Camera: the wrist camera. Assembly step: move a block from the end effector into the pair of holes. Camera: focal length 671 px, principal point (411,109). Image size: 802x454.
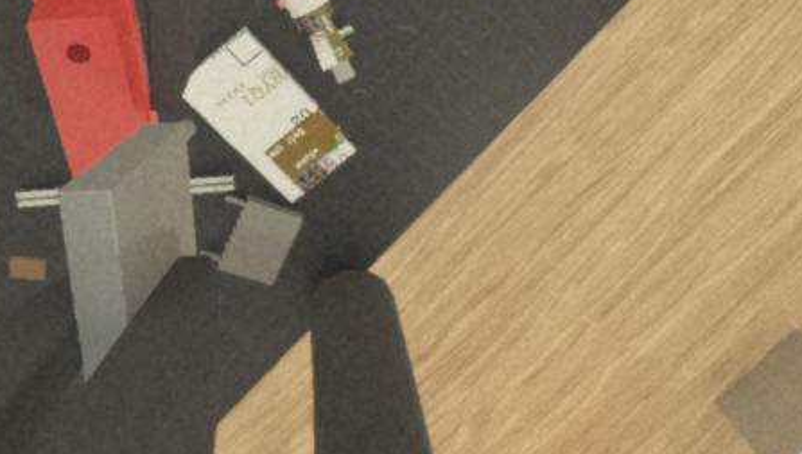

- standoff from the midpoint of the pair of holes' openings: 13.7 mm
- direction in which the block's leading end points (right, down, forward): [-0.03, -0.25, 0.97]
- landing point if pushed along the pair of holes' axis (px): (194,179)
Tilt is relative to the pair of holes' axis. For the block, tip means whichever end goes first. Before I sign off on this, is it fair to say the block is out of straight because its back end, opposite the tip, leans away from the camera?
No
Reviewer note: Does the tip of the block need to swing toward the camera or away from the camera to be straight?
The tip needs to swing 18° toward the camera.
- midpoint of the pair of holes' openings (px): (100,134)
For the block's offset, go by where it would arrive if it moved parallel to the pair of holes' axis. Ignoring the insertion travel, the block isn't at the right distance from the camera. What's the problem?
It's too far from the camera.
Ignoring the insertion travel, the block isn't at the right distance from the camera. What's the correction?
Bring it closer to the camera.
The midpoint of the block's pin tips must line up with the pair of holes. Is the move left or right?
left
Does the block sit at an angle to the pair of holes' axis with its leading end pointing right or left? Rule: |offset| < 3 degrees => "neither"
right
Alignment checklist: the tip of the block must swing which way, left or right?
left
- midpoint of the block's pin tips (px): (195,214)
